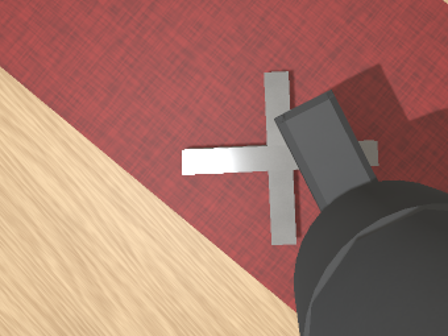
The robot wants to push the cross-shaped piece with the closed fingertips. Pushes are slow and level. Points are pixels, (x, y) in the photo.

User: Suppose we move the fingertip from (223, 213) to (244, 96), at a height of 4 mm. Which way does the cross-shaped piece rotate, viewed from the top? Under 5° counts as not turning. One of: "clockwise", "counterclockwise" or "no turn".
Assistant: clockwise
